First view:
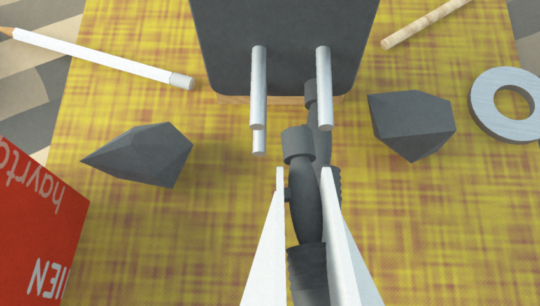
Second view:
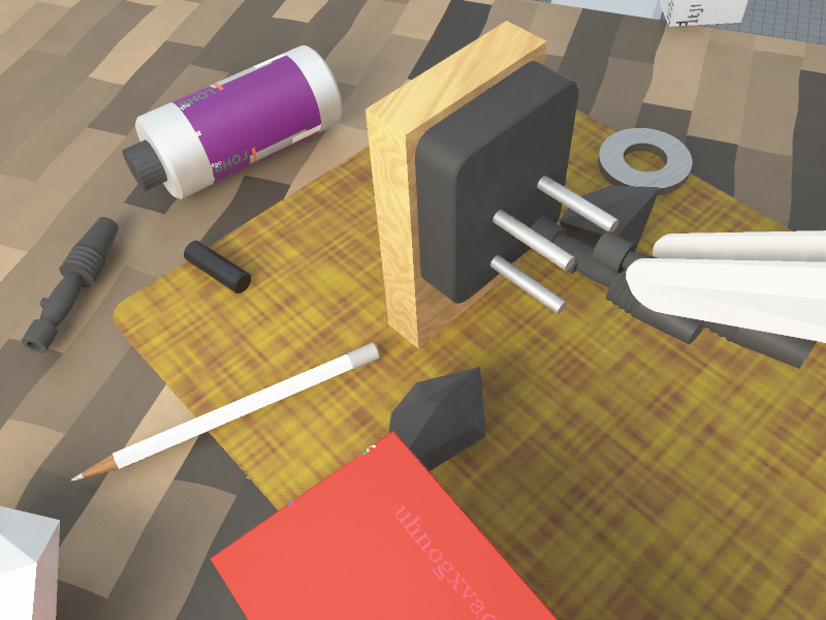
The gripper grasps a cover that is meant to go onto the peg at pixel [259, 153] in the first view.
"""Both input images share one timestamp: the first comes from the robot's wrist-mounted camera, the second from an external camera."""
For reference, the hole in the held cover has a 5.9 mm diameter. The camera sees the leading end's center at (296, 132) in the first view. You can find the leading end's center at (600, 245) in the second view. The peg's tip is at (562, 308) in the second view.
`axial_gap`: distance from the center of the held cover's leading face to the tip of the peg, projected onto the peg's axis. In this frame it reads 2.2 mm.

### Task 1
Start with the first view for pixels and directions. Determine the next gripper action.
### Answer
Tilt the cover's back end 5.9° to the left, pivoting on its leading end. Move the cover 13.8 mm to the left and 24.5 mm away from the viewer. Then slide it straight on.
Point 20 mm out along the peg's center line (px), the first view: (258, 201)
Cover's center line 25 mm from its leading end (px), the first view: (305, 201)
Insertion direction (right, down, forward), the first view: [0.01, -0.92, 0.39]
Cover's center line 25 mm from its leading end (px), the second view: (666, 279)
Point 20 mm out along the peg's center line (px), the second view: (606, 339)
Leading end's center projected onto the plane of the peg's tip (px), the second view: (595, 241)
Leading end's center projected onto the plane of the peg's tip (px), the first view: (296, 126)
